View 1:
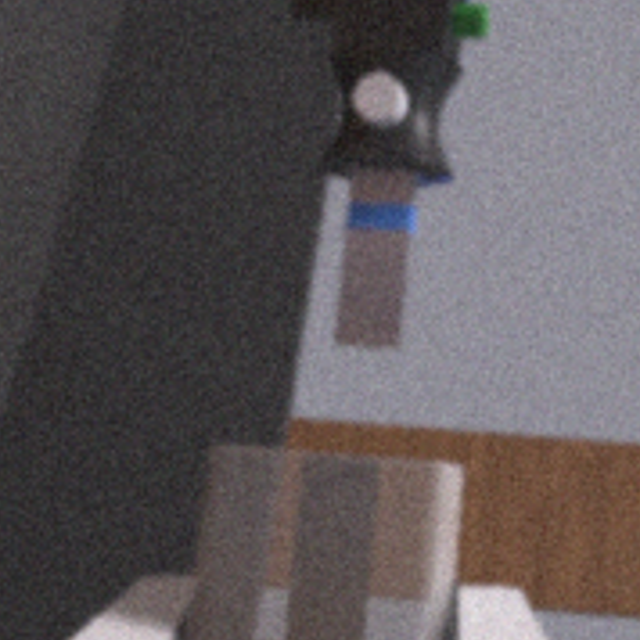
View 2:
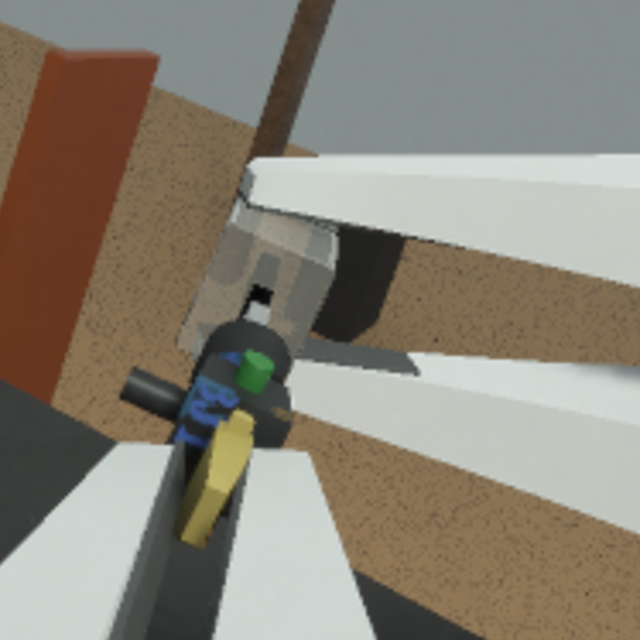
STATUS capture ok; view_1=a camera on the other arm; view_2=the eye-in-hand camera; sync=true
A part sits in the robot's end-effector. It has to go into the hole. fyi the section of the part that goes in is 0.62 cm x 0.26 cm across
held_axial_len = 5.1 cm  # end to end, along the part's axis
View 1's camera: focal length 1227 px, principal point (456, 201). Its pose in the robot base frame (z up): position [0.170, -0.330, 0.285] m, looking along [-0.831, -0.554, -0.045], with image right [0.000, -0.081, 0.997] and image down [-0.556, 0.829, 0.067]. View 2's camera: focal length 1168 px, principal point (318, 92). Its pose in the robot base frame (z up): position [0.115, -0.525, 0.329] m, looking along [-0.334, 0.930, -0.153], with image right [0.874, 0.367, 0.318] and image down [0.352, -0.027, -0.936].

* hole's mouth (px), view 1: (342, 456)
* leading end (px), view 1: (369, 347)
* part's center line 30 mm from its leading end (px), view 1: (397, 48)
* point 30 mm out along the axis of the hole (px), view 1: (373, 146)
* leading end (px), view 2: (251, 324)
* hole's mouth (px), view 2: (254, 308)
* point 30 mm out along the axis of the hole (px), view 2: (233, 392)
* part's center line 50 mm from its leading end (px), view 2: (205, 509)
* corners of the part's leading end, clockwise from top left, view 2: (252, 300), (270, 308), (251, 348), (233, 340)
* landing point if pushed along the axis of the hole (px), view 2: (258, 299)
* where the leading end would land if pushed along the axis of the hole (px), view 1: (358, 457)
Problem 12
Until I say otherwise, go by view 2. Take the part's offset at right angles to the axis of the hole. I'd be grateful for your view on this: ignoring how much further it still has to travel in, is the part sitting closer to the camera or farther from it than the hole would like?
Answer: closer
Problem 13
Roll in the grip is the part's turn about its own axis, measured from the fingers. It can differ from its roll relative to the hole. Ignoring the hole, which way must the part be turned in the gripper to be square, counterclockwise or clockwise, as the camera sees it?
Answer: It must be turned counterclockwise in the gripper.
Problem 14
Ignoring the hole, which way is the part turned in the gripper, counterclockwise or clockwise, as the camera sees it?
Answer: It's turned clockwise in the gripper.
